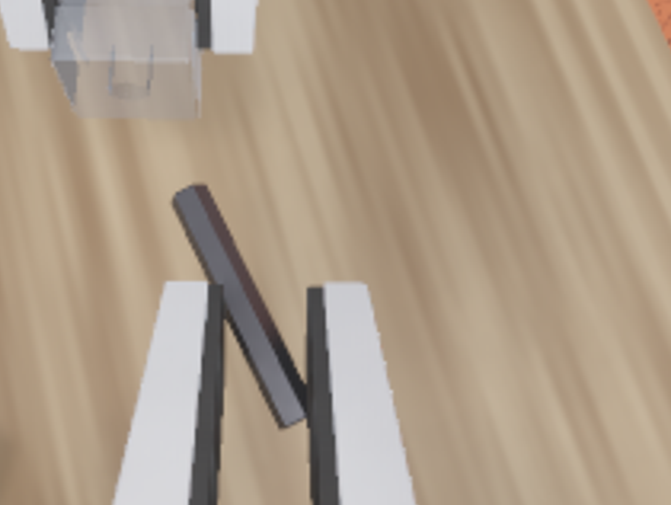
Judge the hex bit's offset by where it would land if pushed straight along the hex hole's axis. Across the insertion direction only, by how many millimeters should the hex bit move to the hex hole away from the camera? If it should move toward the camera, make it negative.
-3 mm
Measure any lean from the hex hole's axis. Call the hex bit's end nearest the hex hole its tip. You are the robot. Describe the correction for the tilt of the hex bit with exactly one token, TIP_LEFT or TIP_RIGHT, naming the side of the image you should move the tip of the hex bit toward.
TIP_RIGHT
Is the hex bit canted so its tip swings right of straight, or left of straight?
Left
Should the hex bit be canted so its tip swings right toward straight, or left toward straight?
Right
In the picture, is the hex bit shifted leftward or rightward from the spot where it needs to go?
It's shifted rightward.
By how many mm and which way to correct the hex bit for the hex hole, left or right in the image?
8 mm left
